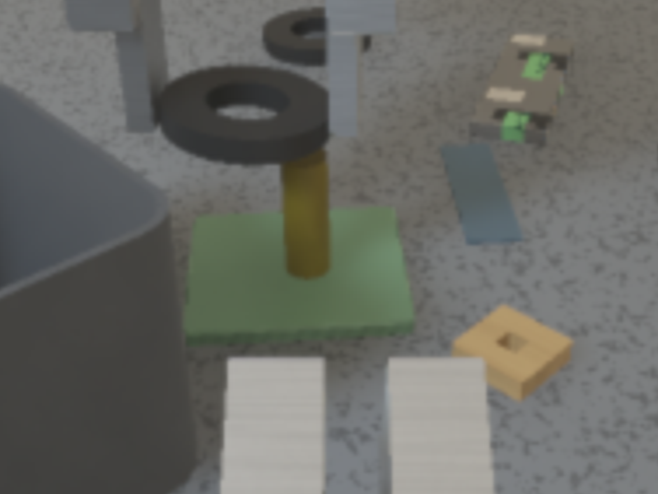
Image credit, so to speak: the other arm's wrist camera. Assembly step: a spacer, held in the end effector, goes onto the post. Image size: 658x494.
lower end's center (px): (246, 124)
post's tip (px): (303, 155)
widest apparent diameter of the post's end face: 48 px
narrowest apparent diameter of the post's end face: 24 px
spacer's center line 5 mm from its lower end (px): (247, 109)
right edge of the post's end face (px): (327, 154)
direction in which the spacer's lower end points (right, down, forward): [-0.07, 0.88, 0.46]
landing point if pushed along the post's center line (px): (248, 154)

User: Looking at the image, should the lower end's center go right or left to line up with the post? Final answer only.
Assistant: right

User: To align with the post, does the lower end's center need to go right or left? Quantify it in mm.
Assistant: right, 16.5 mm

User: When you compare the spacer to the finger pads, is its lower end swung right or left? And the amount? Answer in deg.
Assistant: Hard to tell from this view: somewhere between 13° left and 17° right. A closer look or another angle would help.

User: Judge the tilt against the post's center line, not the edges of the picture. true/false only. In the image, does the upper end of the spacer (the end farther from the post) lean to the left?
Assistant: false

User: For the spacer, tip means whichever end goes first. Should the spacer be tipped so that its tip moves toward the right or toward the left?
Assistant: Its tip should move toward the right.
